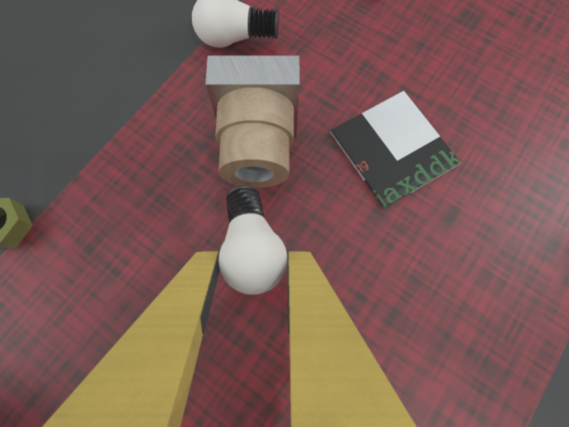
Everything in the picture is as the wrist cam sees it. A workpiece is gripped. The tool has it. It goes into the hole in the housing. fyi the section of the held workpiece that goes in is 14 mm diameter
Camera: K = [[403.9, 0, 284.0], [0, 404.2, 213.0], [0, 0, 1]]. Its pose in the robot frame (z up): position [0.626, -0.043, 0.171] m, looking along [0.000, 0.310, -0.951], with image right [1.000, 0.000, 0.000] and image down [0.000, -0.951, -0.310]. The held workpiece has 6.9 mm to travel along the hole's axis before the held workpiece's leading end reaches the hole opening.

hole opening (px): (254, 174)
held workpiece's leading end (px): (242, 195)
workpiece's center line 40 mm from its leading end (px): (257, 285)
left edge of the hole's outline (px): (234, 173)
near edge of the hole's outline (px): (254, 166)
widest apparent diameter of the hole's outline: 38 px
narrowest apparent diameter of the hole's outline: 15 px
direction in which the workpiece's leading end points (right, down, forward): [-0.19, -0.81, 0.55]
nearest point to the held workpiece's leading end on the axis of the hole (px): (253, 190)
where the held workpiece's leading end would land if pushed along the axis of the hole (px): (243, 179)

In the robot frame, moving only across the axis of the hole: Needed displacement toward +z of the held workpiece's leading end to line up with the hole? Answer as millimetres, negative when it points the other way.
5.3

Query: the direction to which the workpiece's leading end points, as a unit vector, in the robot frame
[-0.19, 0.94, -0.27]

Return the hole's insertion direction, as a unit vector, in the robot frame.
[0.00, 1.00, 0.00]

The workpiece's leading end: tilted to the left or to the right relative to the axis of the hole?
left

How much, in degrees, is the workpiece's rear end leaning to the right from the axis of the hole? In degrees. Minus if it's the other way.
9

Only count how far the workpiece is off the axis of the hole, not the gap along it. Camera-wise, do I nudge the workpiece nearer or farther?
nearer

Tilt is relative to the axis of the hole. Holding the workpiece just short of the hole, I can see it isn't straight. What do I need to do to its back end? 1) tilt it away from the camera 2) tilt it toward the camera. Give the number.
1

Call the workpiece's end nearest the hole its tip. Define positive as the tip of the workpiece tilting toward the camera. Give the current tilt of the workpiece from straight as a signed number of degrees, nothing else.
-17

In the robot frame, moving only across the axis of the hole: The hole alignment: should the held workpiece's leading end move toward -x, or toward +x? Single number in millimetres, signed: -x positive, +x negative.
-4.8
